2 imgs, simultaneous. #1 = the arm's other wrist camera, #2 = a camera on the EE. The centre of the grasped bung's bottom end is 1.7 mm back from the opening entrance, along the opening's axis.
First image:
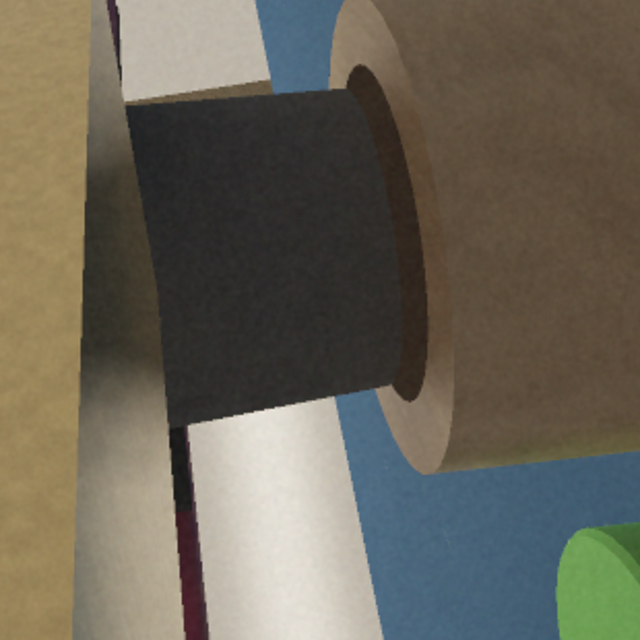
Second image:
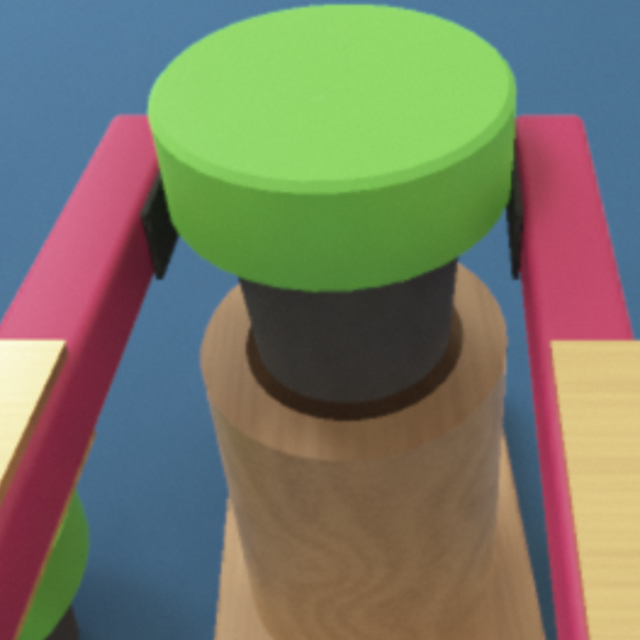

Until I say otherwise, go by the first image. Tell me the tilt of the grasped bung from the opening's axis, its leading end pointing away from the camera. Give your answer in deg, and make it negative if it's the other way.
0.0
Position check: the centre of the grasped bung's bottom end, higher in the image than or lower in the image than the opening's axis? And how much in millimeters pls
lower, 0.2 mm
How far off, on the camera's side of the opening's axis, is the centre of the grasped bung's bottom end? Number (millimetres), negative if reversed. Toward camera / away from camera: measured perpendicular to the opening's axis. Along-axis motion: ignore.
0.0
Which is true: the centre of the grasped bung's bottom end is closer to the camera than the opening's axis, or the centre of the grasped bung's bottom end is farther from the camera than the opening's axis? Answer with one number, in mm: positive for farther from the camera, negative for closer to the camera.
0.0
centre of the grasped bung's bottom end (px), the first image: [361, 236]
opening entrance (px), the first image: [378, 232]
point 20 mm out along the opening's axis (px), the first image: [186, 259]
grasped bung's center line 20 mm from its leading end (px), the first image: [170, 262]
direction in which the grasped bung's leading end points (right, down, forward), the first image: [0.99, -0.14, -0.10]
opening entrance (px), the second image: [355, 334]
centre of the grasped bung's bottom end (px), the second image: [354, 327]
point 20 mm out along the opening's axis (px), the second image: [348, 238]
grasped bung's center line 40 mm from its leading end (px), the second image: [337, 113]
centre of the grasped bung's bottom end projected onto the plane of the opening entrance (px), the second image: [354, 335]
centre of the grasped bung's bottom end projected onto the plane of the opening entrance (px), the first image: [378, 234]
